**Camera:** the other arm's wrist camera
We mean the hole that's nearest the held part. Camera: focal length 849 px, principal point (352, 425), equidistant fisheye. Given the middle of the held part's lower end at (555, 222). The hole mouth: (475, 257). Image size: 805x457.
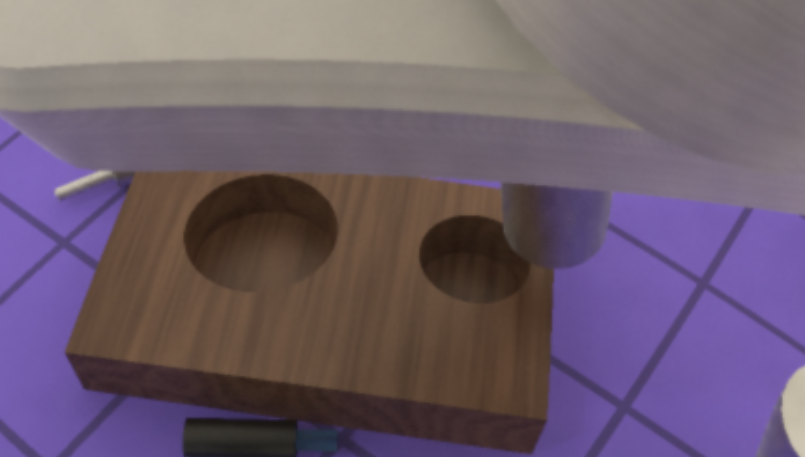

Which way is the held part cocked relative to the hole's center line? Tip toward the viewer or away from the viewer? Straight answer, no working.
away

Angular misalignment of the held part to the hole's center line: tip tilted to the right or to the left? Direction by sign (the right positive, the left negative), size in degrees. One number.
7.7

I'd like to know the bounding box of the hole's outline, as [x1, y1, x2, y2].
[418, 215, 530, 303]

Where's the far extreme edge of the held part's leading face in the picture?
(563, 180)

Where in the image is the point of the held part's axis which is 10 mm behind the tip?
(556, 199)

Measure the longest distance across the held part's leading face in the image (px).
105 px

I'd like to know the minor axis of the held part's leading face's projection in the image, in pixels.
89 px

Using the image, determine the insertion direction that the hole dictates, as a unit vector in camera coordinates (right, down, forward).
[0.00, 0.45, 0.89]

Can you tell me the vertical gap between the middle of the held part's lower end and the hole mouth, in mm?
14.5 mm

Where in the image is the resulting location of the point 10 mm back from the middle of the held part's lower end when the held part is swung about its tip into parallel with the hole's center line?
(563, 193)

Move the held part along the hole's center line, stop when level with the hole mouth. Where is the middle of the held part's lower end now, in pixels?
(543, 261)
